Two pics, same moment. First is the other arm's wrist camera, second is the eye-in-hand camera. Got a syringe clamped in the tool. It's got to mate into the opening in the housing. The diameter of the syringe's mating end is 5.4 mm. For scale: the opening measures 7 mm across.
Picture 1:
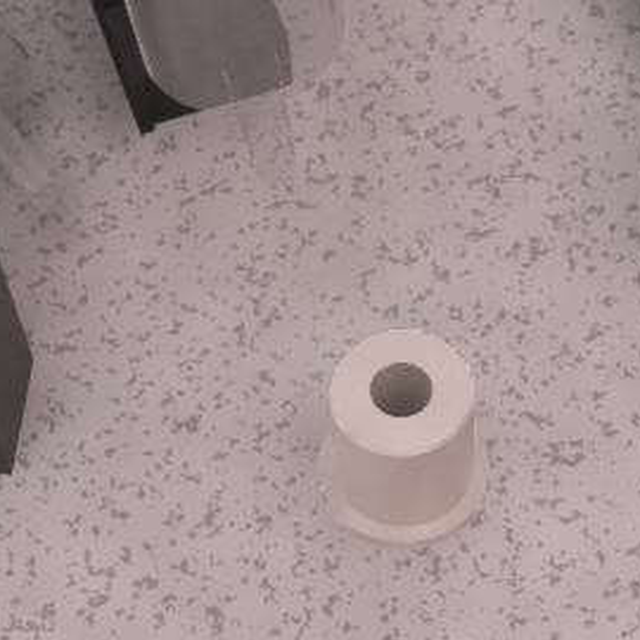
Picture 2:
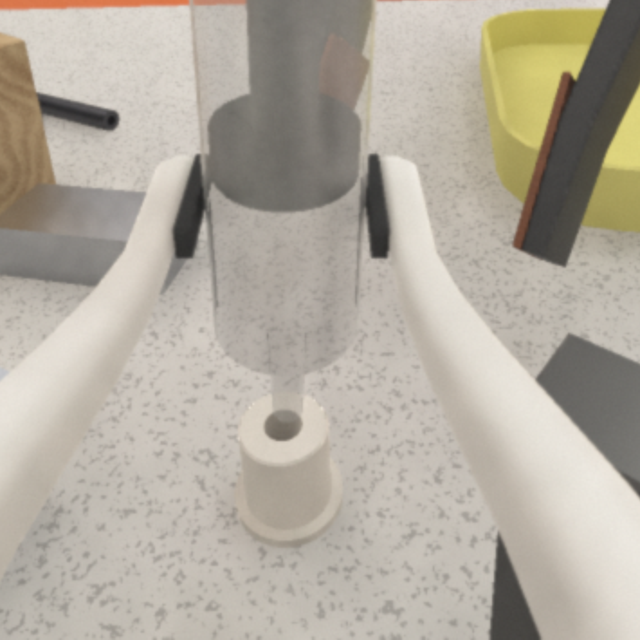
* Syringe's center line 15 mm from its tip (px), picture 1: (248, 55)
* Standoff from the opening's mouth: 22 mm
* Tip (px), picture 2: (287, 409)
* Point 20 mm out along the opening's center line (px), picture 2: (275, 336)
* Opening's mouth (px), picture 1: (401, 389)
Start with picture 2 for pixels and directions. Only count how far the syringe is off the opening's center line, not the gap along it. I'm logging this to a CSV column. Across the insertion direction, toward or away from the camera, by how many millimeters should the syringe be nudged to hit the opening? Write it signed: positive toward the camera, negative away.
-17
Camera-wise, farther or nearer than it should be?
Nearer
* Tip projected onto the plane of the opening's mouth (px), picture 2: (296, 514)
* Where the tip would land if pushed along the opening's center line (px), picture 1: (291, 296)
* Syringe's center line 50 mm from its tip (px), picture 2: (284, 101)
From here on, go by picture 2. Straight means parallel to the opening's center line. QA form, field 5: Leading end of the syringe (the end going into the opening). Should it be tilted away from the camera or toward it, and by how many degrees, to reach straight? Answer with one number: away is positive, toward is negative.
-5.2°
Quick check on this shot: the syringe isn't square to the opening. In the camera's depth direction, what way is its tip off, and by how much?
Away from the camera, 5.2°
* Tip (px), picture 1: (276, 165)
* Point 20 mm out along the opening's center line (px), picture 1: (397, 278)
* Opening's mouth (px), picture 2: (283, 424)
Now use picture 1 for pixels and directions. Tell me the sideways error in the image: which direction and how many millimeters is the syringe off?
Left, 11 mm
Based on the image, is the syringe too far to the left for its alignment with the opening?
Yes
